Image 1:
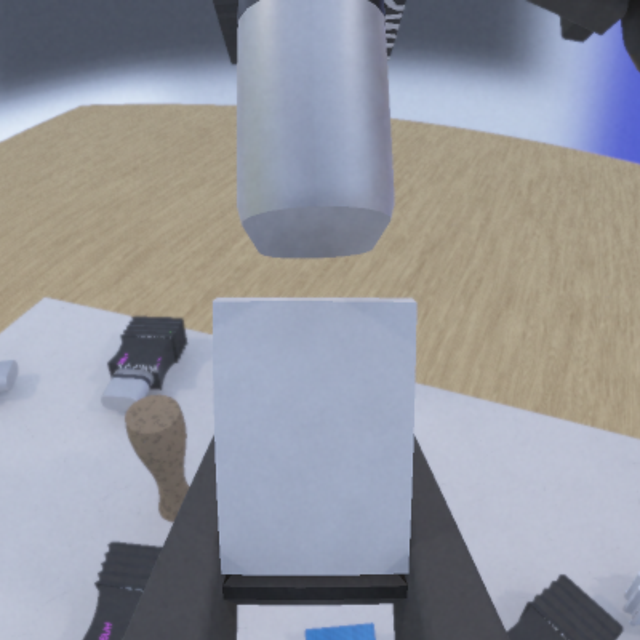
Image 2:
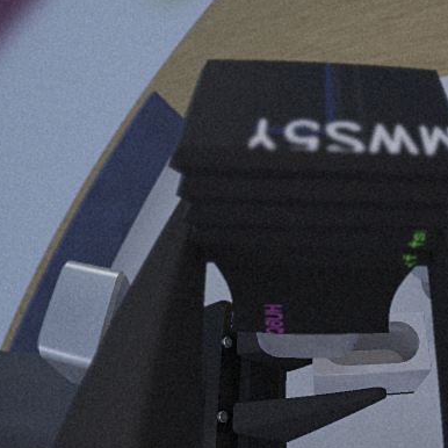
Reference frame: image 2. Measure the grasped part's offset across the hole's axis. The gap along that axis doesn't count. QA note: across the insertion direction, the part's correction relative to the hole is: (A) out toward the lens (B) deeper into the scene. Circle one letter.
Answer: B
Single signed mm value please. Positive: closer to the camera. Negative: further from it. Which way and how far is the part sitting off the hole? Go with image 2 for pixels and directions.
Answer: 3.0
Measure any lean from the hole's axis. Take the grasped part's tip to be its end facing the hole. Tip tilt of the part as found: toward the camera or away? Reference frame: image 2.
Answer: As found, the tip is tilted 3° toward the camera.
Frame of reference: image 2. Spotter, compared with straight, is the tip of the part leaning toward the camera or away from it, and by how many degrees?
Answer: Toward the camera, 3°
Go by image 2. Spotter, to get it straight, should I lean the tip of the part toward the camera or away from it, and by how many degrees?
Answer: Away from the camera, 3°
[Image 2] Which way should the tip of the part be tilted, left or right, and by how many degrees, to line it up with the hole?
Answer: Right, 3 degrees
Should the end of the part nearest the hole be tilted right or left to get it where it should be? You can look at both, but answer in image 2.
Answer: right
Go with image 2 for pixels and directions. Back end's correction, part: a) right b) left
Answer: b
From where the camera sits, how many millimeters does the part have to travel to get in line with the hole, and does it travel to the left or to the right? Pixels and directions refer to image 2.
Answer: 20.7 mm, to the right
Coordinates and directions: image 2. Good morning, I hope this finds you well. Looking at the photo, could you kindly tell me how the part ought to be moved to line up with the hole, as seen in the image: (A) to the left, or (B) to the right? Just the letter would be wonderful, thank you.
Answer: B
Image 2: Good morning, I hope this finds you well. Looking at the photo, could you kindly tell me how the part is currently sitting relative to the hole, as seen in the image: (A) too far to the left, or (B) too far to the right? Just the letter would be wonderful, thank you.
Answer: A
